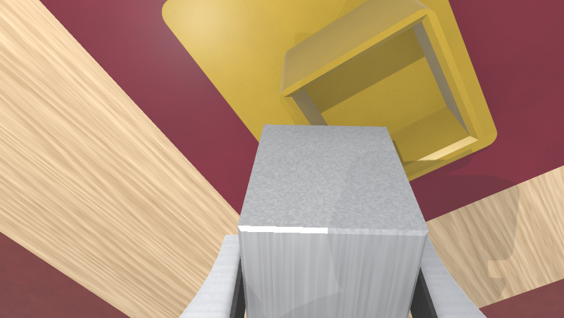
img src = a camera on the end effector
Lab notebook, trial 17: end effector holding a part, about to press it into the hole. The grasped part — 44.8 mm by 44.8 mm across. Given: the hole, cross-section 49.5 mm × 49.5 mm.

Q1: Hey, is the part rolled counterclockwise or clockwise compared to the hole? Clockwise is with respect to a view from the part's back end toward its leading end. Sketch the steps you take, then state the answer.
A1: Across its leading end, its midline runs from x=268, y=174 to x=376, y=176
Matched to the hole, that would run from x=277, y=197 to x=371, y=151
So it's rolled about 32° clockwise
Answer: Clockwise
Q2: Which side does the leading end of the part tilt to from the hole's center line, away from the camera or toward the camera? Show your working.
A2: If it were straight, the part would be seen about 36° from end-on
It's seen about 33° from end-on
Its back end leans 36 - 33 = 3° toward the camera, so its leading end points away from the camera
Answer: Away
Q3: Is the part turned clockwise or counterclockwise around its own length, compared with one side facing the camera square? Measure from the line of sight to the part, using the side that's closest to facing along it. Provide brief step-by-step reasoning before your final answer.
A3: Across its leading end, its midline runs from x=268, y=174 to x=376, y=176
Square to the camera, that would run from x=269, y=178 to x=376, y=173
So it's rolled about 5° clockwise
Answer: Clockwise
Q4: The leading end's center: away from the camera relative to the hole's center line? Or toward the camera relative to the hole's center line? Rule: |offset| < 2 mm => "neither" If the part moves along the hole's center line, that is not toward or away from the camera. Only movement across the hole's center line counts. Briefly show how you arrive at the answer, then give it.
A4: Leading end at x=322, y=175, hole at x=384, y=119
Gap along the axis ≈ 1.8 mm
Pushed straight in, it lands at x=322, y=173
Its miss has a component of 38.8 px away from the camera
Scale that way ≈ 2.2 px/mm
Offset = 38.8 / 2.2 = 17.6 mm
Answer: Away
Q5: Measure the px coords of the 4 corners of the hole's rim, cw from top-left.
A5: x=291, y=98, x=423, y=22, x=471, y=138, x=354, y=192
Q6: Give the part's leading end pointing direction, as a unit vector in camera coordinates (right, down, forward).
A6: [0.03, -0.50, 0.86]
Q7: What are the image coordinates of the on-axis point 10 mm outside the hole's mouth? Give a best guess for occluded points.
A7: x=390, y=132
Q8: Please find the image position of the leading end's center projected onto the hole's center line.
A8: x=385, y=121
